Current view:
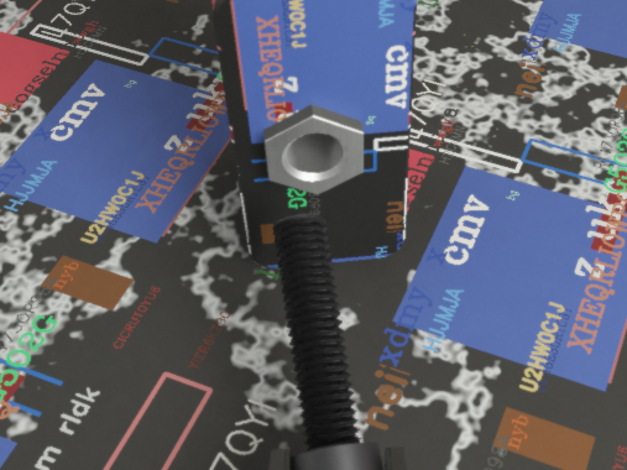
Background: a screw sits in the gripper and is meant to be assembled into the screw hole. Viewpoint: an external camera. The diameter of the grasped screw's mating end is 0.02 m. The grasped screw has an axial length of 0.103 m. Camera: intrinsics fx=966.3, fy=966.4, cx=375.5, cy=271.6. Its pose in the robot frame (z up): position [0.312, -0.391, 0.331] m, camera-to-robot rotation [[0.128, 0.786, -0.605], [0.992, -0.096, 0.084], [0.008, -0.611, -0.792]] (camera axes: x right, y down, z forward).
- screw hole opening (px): (315, 157)
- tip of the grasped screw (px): (298, 222)
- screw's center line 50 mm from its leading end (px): (319, 355)
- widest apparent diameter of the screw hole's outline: 57 px
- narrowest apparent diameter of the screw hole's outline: 40 px
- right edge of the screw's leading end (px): (323, 218)
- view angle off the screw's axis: 71°
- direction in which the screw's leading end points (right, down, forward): [-0.17, -0.95, 0.26]
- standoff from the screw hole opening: 22 mm
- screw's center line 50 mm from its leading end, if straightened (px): (310, 335)
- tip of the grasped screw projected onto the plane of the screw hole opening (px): (294, 179)

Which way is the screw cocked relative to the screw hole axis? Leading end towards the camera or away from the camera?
towards

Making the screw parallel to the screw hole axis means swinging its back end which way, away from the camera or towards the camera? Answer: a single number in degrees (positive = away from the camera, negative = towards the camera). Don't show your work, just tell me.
-22

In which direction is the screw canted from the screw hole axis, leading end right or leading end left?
left

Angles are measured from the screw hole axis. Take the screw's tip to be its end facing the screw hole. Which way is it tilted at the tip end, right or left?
left

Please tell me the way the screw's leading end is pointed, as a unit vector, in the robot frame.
[-0.93, -0.05, 0.37]

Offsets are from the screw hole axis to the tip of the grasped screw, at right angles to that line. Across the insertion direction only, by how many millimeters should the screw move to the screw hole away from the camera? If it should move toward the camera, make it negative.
-10 mm

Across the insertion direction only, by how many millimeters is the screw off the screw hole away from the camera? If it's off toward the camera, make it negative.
+10 mm

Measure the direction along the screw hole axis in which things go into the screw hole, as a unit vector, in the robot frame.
[-1.00, 0.00, 0.00]

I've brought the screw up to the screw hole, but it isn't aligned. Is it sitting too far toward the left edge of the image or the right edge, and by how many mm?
The left edge, 9 mm

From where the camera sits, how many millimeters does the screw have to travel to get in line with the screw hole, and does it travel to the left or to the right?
9 mm, to the right

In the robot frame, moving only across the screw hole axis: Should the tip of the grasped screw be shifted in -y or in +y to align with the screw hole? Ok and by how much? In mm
+y, 9 mm
